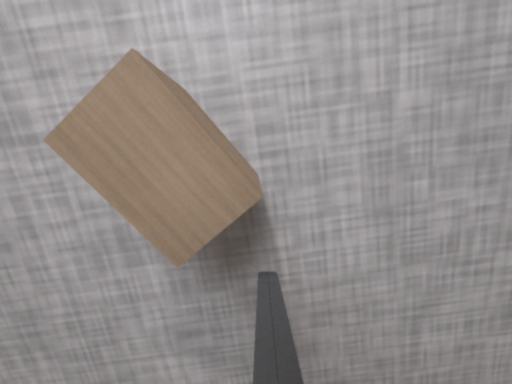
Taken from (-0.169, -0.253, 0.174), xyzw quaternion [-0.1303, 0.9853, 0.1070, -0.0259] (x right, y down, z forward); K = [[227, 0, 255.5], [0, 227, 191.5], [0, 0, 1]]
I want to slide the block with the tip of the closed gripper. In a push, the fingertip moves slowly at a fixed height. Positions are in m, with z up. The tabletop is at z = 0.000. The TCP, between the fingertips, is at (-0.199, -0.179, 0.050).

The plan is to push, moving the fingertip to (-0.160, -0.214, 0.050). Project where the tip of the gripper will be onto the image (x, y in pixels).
(216, 205)

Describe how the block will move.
It slides along with almost no turn.

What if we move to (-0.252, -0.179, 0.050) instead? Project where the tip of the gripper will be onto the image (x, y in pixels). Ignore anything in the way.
(348, 293)

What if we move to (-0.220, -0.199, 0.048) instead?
(308, 251)
